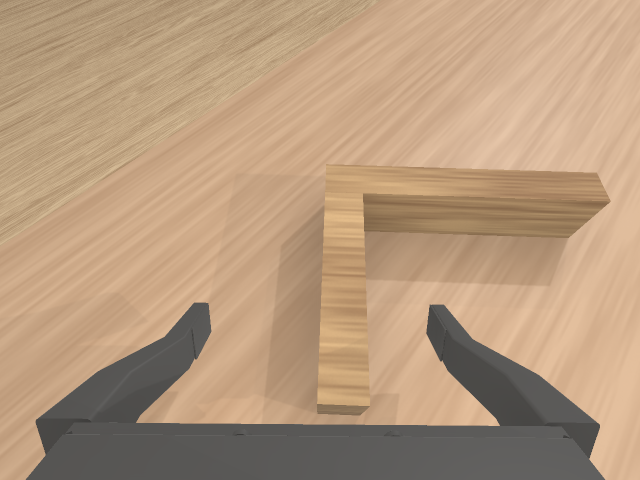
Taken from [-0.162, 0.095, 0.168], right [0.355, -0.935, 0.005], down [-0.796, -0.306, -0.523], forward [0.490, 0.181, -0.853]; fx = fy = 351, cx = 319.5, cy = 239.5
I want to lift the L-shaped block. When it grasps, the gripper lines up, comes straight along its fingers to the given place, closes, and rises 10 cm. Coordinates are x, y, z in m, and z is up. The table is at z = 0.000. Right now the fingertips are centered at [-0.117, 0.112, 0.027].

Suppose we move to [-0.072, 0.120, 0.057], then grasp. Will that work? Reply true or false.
false
